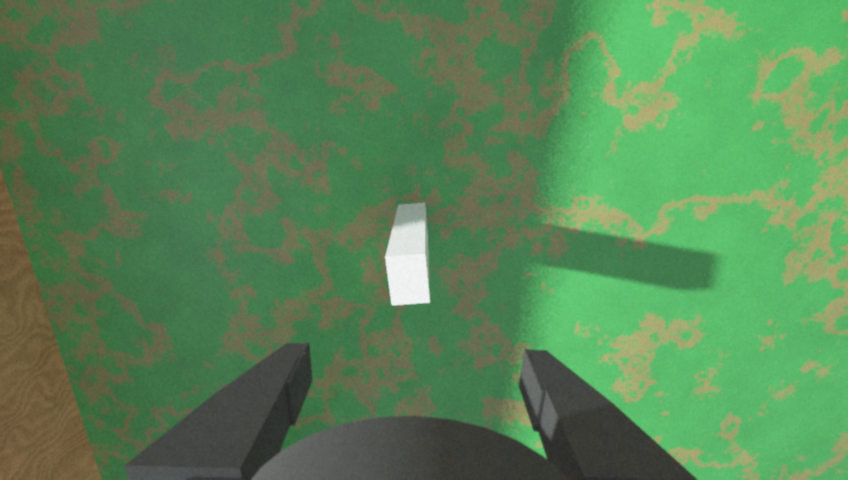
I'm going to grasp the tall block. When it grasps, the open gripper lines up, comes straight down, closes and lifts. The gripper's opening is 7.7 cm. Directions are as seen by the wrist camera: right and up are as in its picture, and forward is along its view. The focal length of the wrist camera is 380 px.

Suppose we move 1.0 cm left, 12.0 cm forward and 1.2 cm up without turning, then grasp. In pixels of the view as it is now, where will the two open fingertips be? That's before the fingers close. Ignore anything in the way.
[348, 287] and [461, 290]

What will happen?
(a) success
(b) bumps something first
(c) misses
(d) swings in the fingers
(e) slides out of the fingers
a
